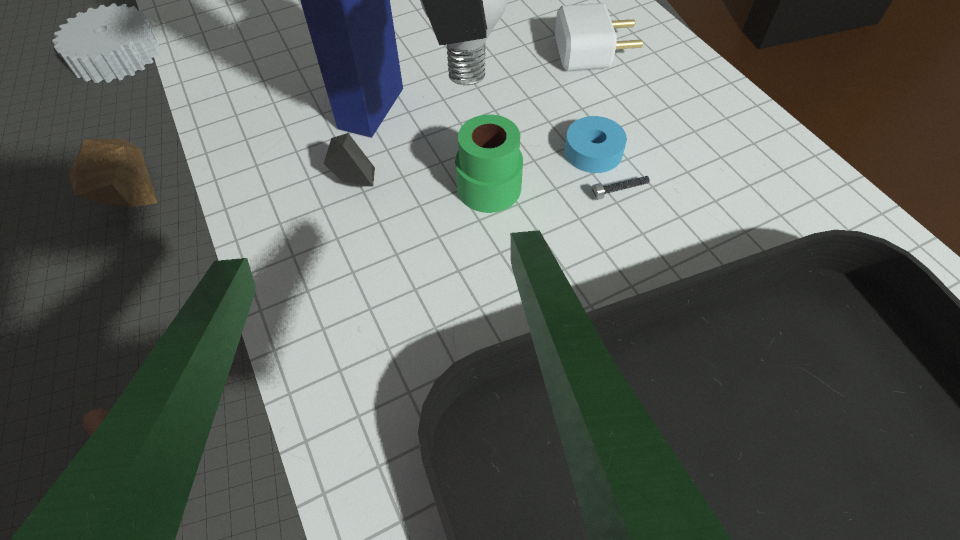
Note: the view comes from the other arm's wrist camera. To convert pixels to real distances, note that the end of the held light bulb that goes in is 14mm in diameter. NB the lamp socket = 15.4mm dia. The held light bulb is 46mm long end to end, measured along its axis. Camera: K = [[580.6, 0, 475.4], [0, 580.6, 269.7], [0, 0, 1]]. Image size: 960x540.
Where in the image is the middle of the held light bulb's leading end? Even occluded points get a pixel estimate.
[466, 75]
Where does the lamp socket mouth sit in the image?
[489, 135]
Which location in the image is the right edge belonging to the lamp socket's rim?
[506, 135]
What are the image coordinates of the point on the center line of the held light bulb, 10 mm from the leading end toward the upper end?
[466, 50]
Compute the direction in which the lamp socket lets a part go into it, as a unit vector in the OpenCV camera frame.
[0.02, 0.55, 0.84]
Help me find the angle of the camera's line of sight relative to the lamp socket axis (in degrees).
46
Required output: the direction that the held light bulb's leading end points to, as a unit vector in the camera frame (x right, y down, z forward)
[0.02, 0.65, 0.76]
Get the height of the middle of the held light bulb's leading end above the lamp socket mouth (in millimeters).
41.0
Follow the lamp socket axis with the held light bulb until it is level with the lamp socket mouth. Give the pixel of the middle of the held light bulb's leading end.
[470, 155]
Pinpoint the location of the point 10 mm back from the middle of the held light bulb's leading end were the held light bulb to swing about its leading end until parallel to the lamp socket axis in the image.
[466, 52]
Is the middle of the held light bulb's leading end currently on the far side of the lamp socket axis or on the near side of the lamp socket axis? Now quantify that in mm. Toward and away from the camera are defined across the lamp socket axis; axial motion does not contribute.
11.5 mm to the near side
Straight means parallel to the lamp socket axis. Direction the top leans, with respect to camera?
Away from the camera.
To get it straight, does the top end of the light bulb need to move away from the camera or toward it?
Toward
